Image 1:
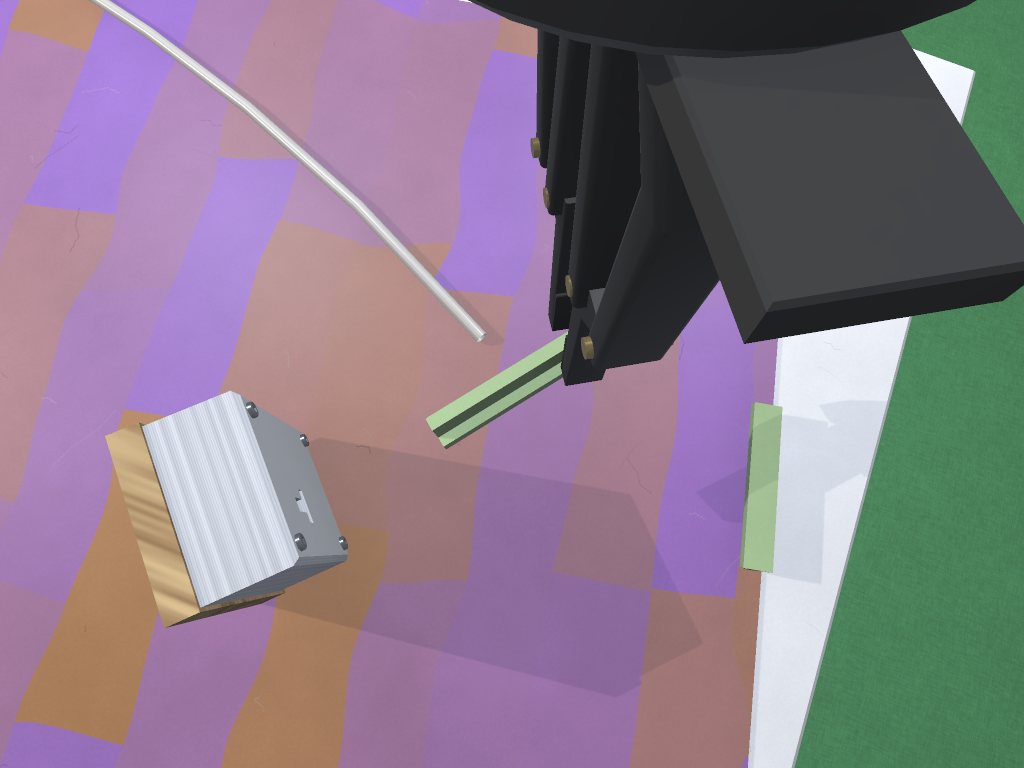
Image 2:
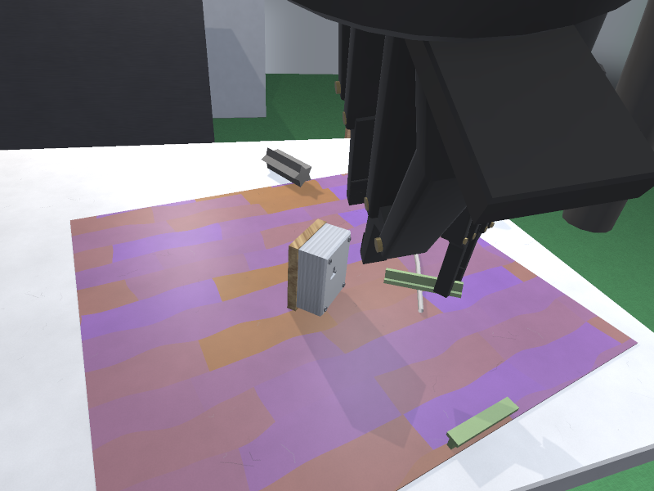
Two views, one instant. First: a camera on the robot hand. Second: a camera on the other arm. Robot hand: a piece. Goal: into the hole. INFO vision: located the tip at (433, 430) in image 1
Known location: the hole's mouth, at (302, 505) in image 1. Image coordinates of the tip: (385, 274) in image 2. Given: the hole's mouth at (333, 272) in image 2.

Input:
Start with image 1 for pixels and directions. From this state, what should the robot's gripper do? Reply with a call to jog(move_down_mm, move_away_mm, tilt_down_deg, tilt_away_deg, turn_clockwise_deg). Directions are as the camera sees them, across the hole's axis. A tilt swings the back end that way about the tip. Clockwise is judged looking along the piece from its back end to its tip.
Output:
jog(4.9, 13.0, 8, 4, -10)
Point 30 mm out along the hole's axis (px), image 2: (366, 283)
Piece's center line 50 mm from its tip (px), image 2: (449, 286)
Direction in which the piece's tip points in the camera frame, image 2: [-0.94, -0.17, 0.28]
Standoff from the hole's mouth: 44 mm
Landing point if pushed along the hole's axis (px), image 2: (336, 257)
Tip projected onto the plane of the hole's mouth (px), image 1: (285, 494)
